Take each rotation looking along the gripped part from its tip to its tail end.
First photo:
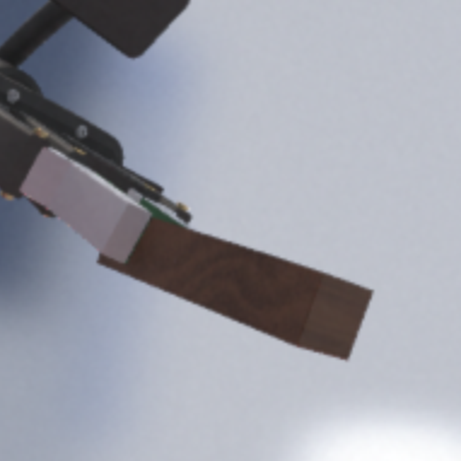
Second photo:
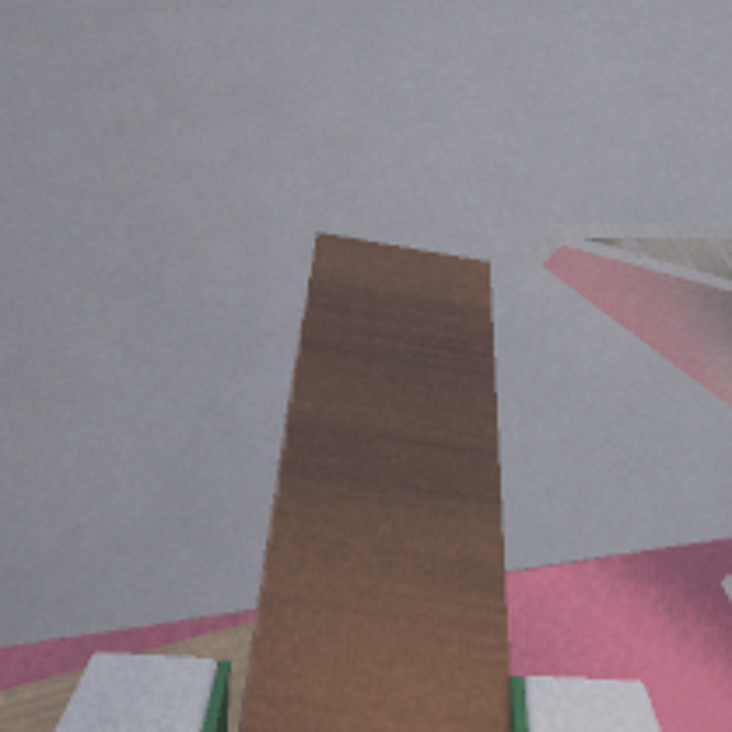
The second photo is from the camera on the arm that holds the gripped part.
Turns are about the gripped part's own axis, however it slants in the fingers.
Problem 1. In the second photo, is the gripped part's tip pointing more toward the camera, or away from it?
Away
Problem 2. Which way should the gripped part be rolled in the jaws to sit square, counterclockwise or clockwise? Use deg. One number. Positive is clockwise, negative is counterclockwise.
+6
